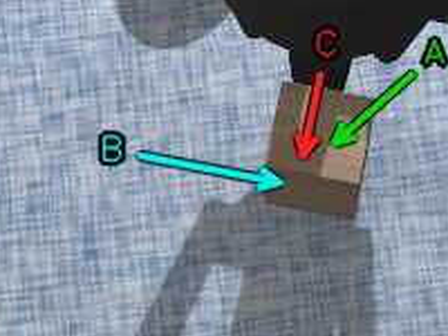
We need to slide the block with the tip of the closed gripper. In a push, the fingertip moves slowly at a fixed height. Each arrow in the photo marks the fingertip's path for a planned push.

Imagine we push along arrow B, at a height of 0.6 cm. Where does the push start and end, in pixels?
From (140, 155) to (278, 182)

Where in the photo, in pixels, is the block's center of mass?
(318, 151)

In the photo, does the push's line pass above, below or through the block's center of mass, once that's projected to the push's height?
Below it

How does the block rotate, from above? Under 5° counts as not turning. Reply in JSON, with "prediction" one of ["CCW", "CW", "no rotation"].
{"prediction": "CCW"}
